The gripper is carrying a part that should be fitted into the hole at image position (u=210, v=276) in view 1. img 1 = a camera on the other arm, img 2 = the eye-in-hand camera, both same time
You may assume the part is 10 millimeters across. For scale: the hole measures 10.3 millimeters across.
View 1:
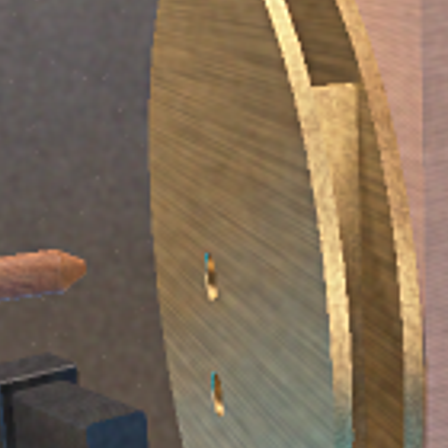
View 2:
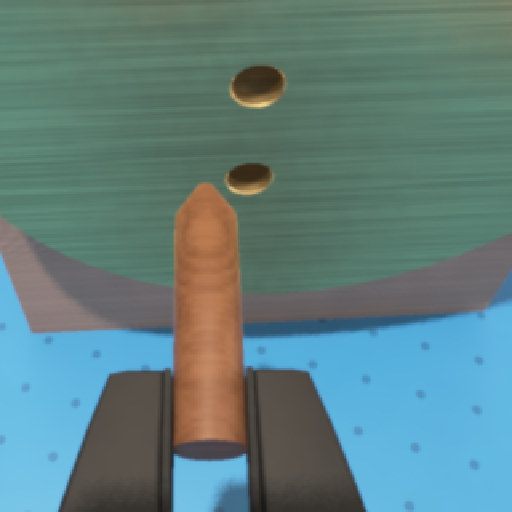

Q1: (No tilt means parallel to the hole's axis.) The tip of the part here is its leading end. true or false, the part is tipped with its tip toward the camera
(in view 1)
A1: true

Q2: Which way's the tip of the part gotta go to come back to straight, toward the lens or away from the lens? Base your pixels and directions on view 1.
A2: Away

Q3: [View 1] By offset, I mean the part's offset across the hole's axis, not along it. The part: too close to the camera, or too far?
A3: Too far

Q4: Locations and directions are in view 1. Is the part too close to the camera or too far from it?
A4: Too far
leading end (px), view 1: (85, 266)
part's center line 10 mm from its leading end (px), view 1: (42, 273)
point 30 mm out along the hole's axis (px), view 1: (81, 290)
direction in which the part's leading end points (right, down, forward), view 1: [0.98, -0.16, 0.14]
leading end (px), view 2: (205, 188)
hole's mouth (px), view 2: (258, 86)
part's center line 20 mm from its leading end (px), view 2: (207, 296)
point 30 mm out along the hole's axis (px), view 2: (278, 209)
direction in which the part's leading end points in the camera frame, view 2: [0.00, -0.80, 0.60]
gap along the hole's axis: 27 mm
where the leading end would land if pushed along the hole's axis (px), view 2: (196, 78)
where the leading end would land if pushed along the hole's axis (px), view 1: (197, 254)

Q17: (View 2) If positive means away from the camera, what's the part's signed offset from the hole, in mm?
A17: -4 mm

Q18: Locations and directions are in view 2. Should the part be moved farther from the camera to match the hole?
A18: Yes
